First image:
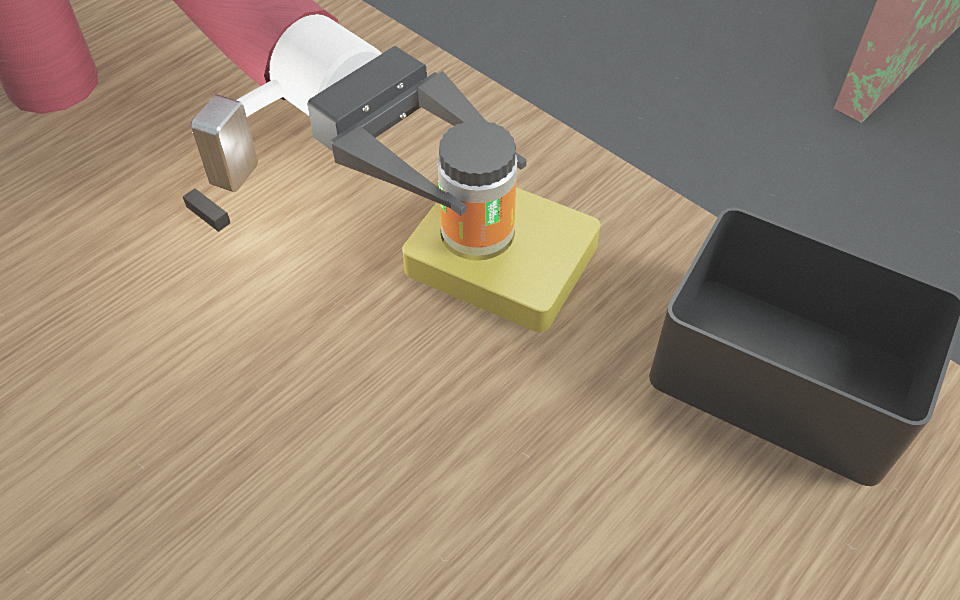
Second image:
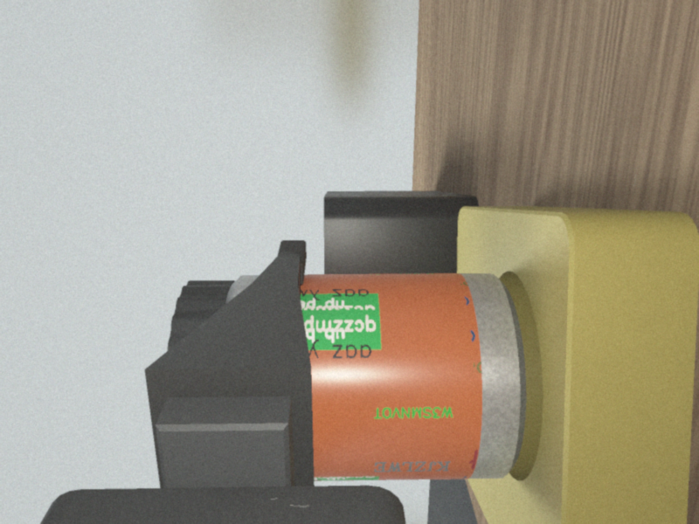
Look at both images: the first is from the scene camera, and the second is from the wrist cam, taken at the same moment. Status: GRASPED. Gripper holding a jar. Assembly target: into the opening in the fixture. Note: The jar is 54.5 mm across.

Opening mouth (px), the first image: [477, 231]
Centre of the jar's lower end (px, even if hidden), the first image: [477, 228]
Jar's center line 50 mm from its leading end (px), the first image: [477, 181]
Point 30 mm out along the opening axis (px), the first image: [477, 204]
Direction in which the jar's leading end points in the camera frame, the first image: [0.00, 0.60, 0.80]
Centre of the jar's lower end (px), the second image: [498, 373]
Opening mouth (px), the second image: [509, 373]
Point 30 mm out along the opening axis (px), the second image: [400, 374]
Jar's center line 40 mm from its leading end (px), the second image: [352, 374]
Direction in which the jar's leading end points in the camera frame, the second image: [1.00, -0.01, 0.02]
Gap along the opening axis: 3.0 mm
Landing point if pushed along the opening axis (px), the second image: [509, 372]
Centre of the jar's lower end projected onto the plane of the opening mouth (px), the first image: [477, 231]

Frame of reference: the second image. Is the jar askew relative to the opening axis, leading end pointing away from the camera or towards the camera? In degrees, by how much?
0°
